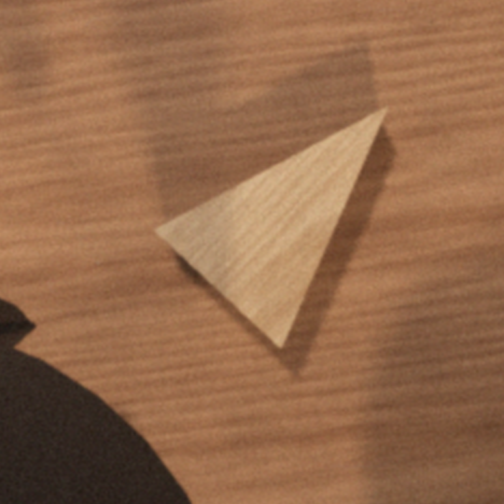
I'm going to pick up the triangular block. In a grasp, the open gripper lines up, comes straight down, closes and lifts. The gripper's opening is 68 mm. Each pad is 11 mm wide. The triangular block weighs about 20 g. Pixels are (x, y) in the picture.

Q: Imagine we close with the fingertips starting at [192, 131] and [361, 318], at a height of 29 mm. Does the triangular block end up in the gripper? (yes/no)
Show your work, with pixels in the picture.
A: Way in: clear.
Between the pads: nothing. They close 10 mm short of it.
Answer: no
